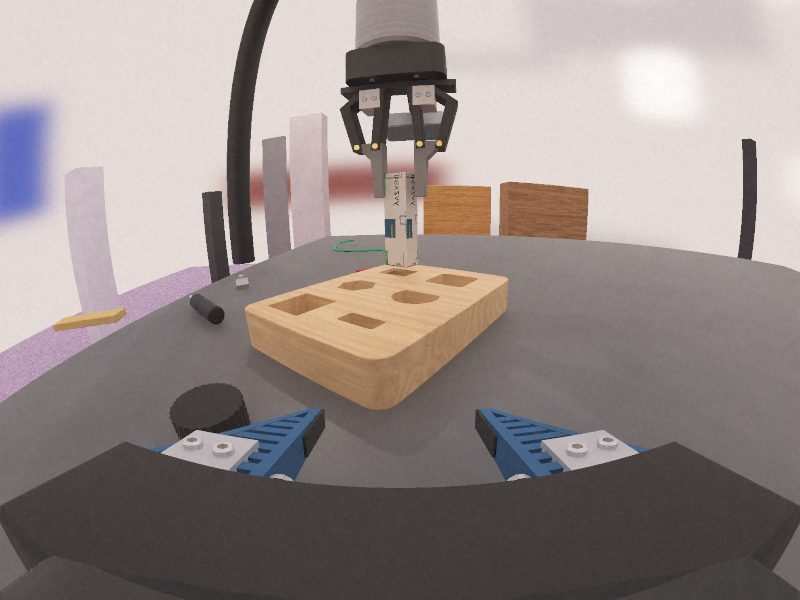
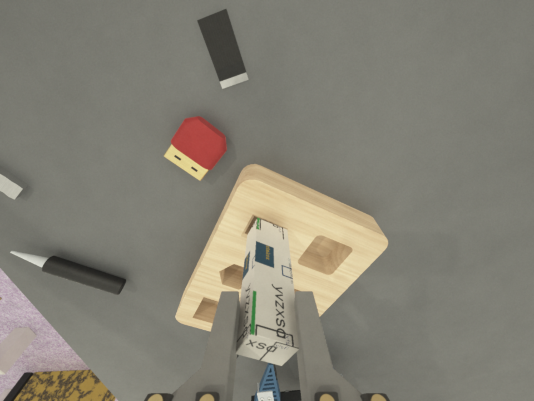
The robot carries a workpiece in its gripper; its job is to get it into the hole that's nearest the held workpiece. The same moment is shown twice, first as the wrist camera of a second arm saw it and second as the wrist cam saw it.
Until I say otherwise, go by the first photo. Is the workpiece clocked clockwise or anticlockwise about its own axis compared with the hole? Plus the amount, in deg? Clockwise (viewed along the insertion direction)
0 degrees
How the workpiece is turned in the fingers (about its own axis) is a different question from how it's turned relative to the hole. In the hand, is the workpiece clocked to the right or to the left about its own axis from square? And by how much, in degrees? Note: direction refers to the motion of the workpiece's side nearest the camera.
27 degrees left
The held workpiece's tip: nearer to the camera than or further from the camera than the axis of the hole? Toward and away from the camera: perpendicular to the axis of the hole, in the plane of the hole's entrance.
further
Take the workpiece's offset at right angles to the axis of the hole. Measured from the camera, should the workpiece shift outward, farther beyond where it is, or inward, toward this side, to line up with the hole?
Inward
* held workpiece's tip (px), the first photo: (401, 264)
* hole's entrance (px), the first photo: (398, 272)
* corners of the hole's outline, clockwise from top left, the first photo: (381, 272), (393, 268), (415, 271), (403, 275)
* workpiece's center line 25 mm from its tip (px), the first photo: (401, 234)
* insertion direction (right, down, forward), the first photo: [0.02, 0.95, 0.30]
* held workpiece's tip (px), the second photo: (267, 231)
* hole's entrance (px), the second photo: (264, 232)
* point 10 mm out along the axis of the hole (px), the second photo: (263, 241)
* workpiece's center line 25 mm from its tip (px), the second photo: (267, 259)
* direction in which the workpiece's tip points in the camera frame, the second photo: [0.00, -0.51, 0.86]
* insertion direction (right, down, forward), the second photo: [0.00, -0.51, 0.86]
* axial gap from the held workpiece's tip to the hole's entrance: 5 mm
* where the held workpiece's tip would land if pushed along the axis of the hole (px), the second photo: (267, 227)
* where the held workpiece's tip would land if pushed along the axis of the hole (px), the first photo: (401, 270)
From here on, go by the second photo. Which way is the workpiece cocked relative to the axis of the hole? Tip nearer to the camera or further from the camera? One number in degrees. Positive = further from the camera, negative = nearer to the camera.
0
